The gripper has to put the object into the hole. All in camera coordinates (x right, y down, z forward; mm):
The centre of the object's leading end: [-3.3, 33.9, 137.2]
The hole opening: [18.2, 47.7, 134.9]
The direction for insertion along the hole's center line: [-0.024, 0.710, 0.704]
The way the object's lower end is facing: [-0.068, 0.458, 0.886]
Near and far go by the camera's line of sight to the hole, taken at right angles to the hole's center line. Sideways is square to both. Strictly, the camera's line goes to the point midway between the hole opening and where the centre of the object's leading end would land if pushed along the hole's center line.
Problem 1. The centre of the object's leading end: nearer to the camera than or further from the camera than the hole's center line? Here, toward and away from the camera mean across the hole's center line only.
Further
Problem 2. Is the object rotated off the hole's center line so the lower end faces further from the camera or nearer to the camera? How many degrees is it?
17° further
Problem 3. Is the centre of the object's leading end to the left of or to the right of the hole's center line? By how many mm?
23.2 mm left
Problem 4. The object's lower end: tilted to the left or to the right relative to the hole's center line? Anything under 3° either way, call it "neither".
Left
